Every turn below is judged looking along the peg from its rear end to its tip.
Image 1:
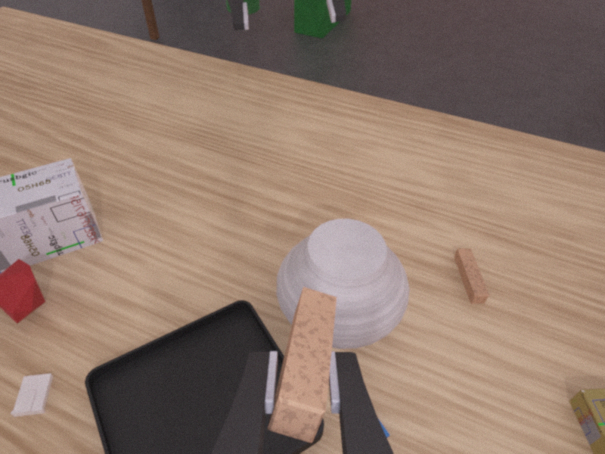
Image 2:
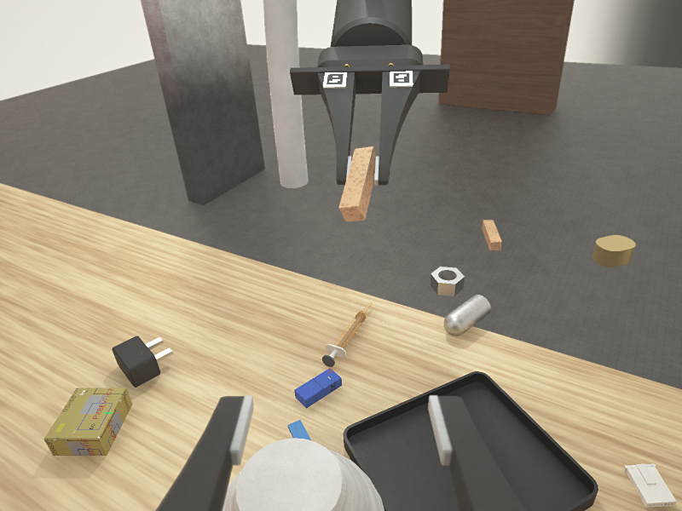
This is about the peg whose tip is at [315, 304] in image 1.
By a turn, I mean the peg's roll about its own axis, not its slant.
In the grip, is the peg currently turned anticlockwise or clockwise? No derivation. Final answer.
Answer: Clockwise

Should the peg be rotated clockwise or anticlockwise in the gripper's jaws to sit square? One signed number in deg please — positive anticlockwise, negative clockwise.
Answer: 16
